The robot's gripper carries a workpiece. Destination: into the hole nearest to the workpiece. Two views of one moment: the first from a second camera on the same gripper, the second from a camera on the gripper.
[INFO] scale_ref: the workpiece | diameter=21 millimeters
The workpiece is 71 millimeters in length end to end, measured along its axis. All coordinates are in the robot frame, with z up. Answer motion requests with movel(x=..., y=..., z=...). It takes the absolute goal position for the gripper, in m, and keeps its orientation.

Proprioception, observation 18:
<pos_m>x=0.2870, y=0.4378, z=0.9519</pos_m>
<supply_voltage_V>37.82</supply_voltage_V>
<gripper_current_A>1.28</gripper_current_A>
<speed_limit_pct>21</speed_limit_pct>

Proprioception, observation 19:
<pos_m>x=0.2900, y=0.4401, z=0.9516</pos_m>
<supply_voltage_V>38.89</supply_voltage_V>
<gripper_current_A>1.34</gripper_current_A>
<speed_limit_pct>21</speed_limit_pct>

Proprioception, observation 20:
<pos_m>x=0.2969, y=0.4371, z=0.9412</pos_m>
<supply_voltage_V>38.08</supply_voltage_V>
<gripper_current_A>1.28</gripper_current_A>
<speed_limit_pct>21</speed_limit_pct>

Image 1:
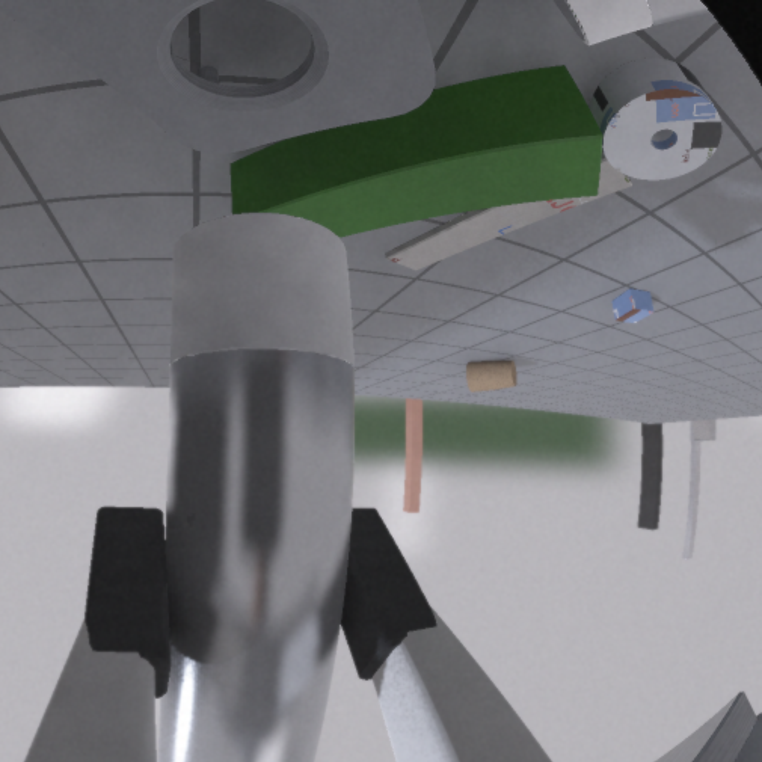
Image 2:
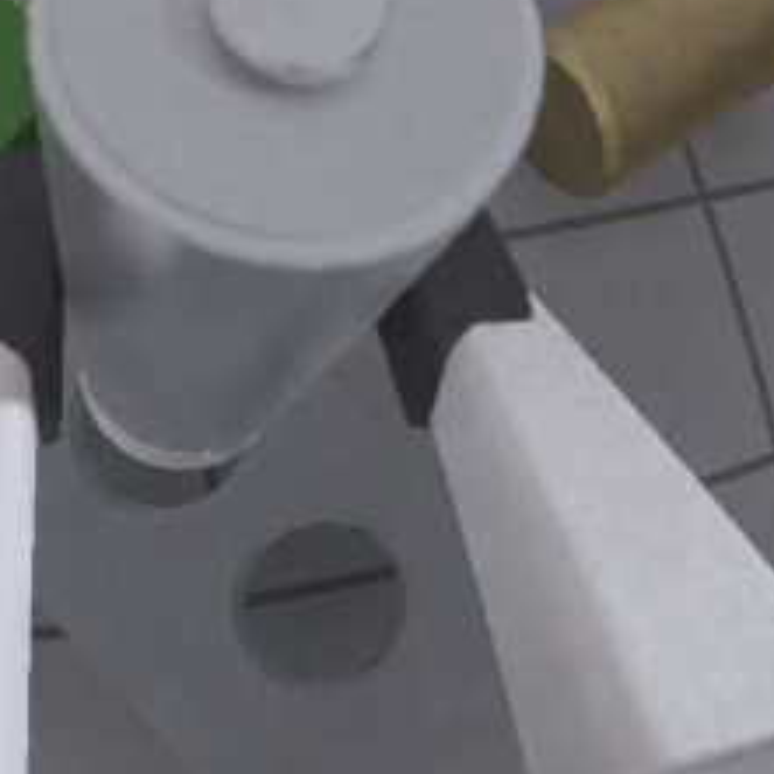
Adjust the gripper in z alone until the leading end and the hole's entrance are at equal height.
movel(x=0.2969, y=0.4371, z=0.9033)
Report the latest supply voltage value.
38.08 V
